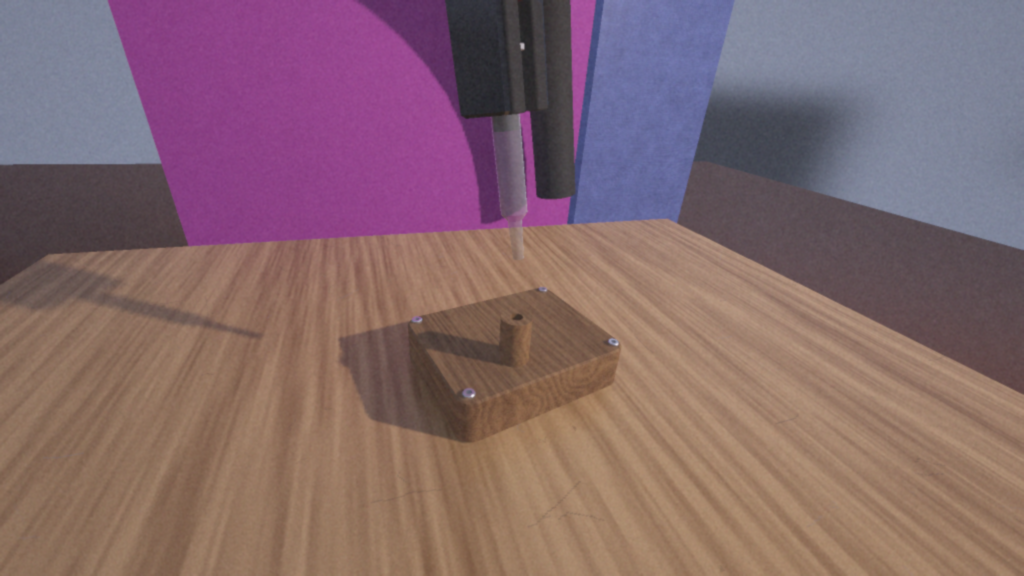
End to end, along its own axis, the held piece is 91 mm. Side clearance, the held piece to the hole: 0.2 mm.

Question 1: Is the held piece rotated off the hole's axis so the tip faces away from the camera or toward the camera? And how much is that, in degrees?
3° toward
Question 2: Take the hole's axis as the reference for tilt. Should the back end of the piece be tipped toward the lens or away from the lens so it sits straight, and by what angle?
Toward the lens, 3°
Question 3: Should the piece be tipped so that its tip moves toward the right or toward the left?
Its tip should move toward the left.
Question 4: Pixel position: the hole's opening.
(516, 316)
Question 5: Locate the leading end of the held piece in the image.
(518, 258)
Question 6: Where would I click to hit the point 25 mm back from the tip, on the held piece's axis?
(512, 198)
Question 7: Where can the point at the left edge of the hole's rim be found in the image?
(510, 316)
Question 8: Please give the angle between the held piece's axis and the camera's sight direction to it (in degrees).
70
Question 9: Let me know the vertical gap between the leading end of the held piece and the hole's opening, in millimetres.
29
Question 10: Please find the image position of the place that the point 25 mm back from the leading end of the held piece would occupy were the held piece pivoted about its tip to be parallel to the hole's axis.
(522, 199)
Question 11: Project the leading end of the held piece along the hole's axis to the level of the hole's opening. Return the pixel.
(514, 316)
